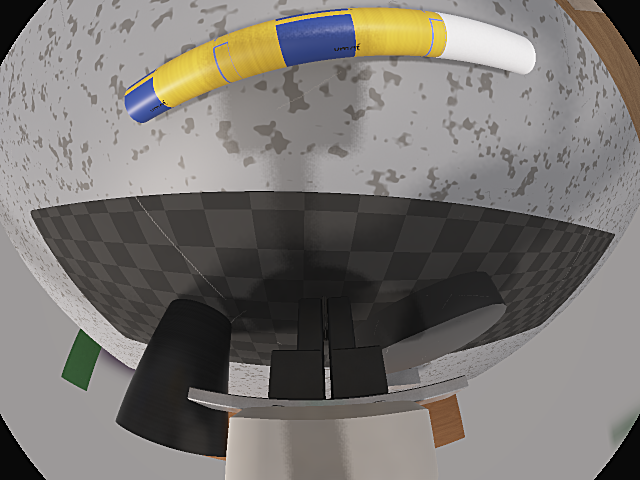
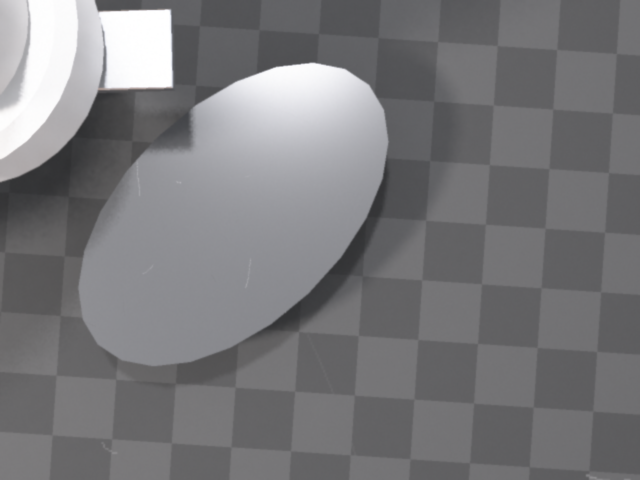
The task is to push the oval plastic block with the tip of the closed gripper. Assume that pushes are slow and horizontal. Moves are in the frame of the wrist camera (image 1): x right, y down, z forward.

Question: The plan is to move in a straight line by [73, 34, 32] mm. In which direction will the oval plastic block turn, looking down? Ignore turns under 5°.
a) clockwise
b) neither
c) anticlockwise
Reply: b
